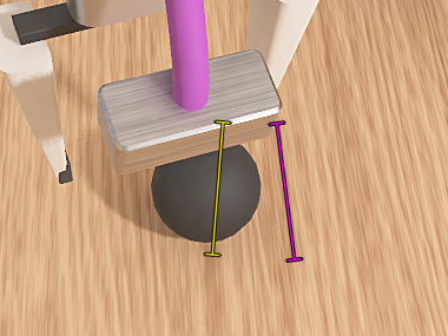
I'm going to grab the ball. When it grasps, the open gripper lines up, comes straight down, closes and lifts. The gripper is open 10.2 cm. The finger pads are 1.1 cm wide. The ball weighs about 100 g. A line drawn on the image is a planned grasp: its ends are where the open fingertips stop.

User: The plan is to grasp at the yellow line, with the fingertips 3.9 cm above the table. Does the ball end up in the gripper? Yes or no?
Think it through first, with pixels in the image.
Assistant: Open fingertips: [212, 254] and [223, 122]
Way in: clear.
The fingers overlap it by 3.0 cm from their tips.
Width at the pads: 6.7 cm
Once gripped, the pads press on it about 10° from head-on.
Weight: about 100 g
Center of mass: [205, 187], 0.8 cm horizontally from the middle of where it's gripped
The pads can hold that.
Answer: Yes
